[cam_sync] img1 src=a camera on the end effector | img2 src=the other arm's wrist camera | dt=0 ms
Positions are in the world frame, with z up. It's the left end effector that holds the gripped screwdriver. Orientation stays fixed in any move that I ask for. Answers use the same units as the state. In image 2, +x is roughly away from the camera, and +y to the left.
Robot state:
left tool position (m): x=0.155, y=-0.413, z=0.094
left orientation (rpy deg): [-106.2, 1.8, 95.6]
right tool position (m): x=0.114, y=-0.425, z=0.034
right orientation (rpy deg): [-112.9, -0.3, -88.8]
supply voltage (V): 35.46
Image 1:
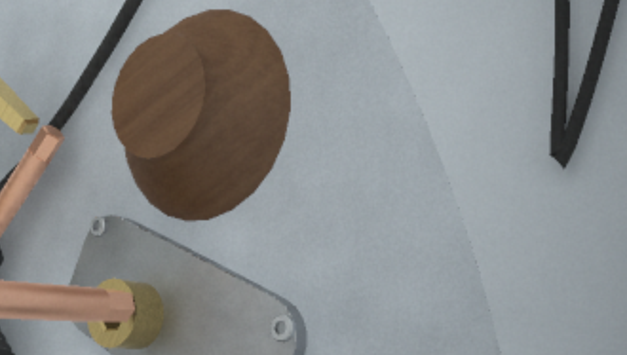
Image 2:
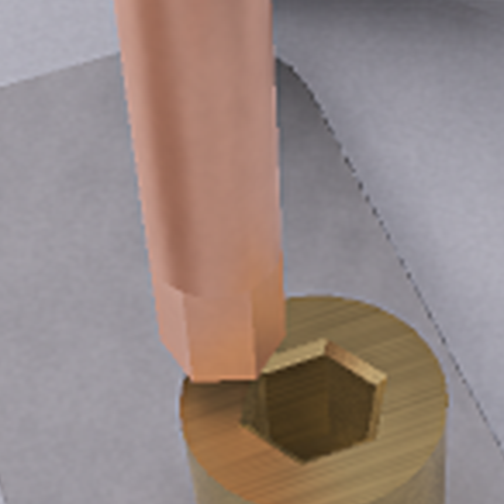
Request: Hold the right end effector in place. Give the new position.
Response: x=0.114, y=-0.425, z=0.034
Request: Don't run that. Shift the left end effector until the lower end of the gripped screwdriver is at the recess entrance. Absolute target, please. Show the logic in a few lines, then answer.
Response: Now at x=0.155, y=-0.413, z=0.094
Move by x=-0.004, y=-0.007, z=-0.002
x: 0.155 - 0.004 = 0.151
y: -0.413 - 0.007 = -0.420
z: 0.094 - 0.002 = 0.092
=> x=0.151, y=-0.420, z=0.092
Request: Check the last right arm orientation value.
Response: [-112.9, -0.3, -88.8]
